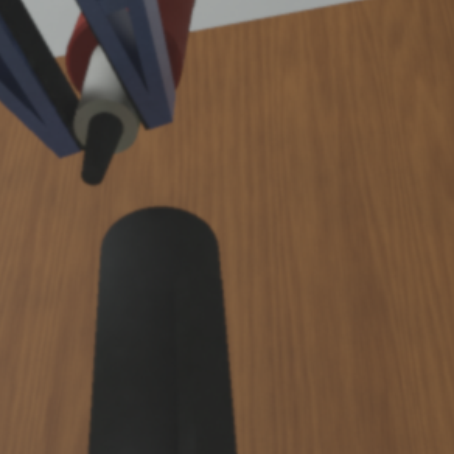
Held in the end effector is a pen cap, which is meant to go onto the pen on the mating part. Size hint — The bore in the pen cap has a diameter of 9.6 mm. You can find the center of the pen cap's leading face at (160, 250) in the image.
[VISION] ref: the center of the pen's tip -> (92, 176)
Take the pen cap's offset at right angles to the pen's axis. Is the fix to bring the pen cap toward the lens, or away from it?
Toward the lens, 2 mm.
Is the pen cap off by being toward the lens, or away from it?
Away from the lens, 2 mm.
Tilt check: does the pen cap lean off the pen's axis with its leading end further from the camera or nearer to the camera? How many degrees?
nearer, 1°
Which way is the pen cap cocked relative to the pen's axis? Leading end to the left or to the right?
left
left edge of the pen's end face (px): (80, 173)
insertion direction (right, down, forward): [0.04, -0.51, 0.86]
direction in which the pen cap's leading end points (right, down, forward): [-0.07, -0.55, 0.84]
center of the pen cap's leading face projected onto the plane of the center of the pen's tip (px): (167, 205)
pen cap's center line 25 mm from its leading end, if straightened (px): (130, 433)
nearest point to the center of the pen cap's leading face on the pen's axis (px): (79, 220)
